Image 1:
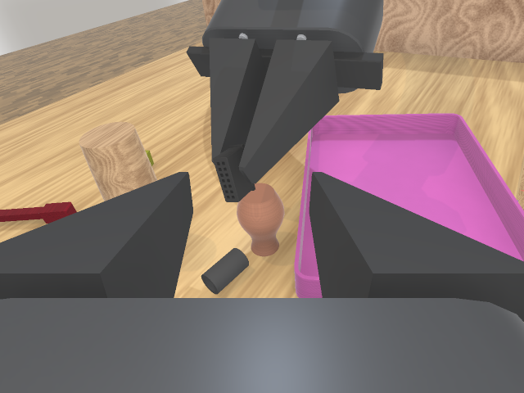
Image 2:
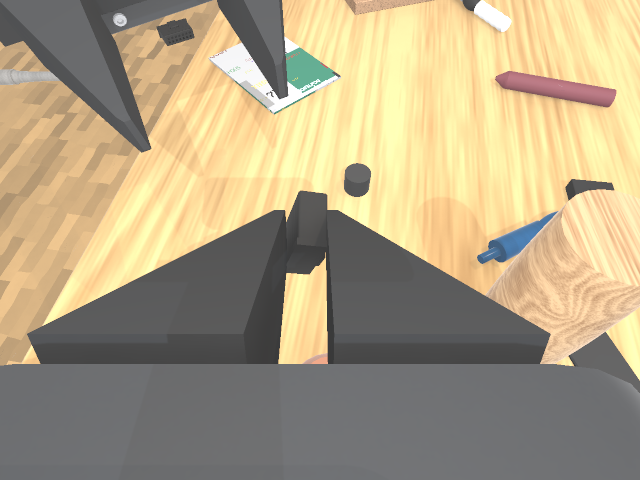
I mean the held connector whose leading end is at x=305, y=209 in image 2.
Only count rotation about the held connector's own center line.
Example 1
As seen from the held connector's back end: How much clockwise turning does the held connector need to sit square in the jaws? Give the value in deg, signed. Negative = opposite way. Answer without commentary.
-14

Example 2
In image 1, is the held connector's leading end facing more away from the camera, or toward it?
Toward

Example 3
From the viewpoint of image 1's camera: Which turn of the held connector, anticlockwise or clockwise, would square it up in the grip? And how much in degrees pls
Clockwise, 14°
